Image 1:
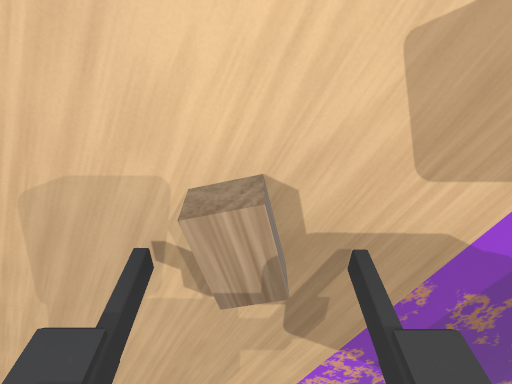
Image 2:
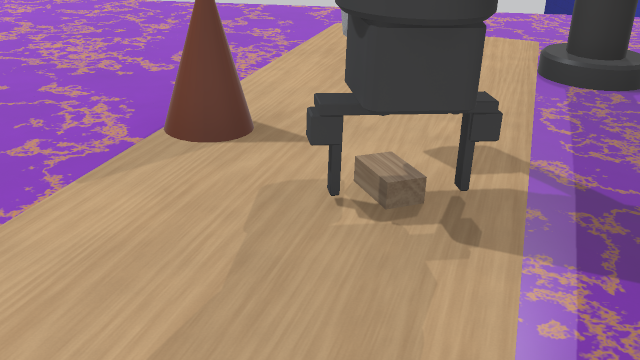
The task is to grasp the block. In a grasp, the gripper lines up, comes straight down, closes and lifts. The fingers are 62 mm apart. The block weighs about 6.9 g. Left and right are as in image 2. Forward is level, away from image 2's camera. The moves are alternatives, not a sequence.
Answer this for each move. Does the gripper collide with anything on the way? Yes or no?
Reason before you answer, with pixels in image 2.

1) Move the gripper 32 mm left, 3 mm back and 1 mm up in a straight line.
Path of the gripper's tip: (398, 190) to (335, 189)
Height above the table: 4 mm to 5 mm
After 22 mm, a finger hits the block at (420, 173).
Answer: Yes

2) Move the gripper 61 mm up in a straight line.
Path of the gripper's tip: (398, 190) to (408, 71)
Height above the table: 4 mm to 66 mm
Nothing is in the way.
Answer: No
